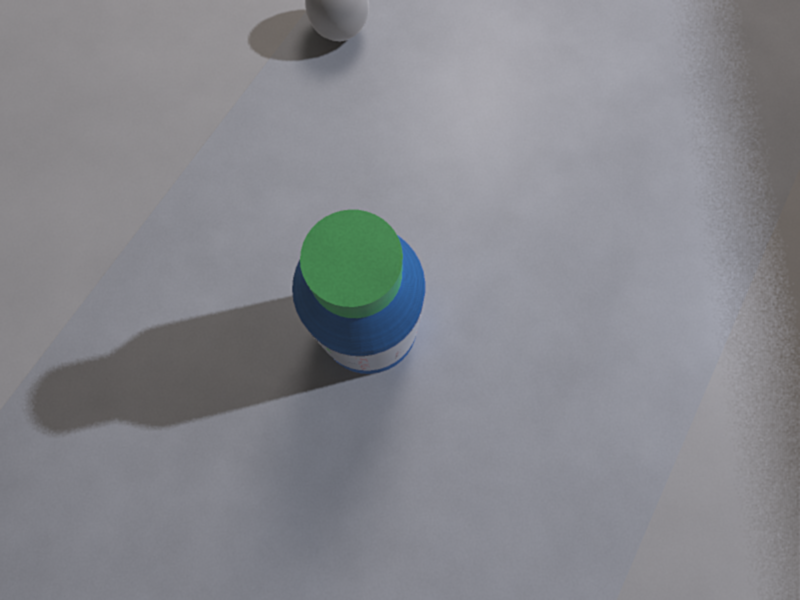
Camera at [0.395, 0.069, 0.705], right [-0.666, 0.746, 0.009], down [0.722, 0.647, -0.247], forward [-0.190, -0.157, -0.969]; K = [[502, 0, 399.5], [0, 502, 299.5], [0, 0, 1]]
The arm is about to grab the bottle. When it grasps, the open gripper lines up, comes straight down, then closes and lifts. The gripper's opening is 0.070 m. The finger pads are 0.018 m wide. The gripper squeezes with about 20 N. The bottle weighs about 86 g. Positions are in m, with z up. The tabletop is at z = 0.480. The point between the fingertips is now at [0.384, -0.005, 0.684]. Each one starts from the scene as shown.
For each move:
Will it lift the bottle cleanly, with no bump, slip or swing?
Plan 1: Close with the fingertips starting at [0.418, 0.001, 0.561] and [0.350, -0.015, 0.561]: No.
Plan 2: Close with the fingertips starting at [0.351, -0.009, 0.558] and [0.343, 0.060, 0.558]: No.
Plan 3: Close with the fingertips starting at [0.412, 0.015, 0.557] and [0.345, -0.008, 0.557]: No.
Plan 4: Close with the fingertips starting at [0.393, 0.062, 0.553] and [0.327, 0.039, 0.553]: No.
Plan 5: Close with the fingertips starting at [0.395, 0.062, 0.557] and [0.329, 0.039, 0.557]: No.
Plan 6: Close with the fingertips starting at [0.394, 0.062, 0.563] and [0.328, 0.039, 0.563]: No.
